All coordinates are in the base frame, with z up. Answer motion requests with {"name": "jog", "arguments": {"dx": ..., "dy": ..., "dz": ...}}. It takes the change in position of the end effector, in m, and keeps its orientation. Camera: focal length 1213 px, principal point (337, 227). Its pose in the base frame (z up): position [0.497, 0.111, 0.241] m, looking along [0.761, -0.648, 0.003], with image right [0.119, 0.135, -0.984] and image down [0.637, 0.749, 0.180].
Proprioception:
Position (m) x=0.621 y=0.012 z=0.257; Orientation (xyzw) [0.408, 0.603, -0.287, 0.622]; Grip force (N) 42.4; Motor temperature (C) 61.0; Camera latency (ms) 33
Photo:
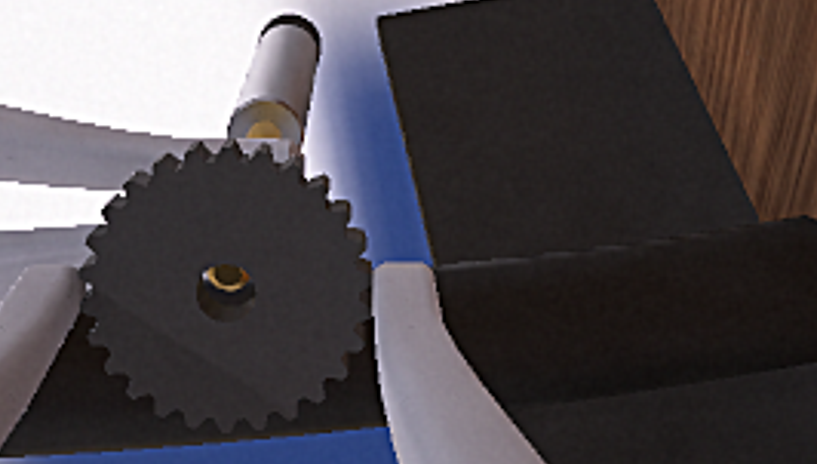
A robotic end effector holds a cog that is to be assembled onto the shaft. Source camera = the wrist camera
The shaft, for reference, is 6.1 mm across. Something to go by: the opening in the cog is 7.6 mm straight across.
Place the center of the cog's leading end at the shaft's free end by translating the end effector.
{"name": "jog", "arguments": {"dx": 0.002, "dy": -0.003, "dz": 0.001}}
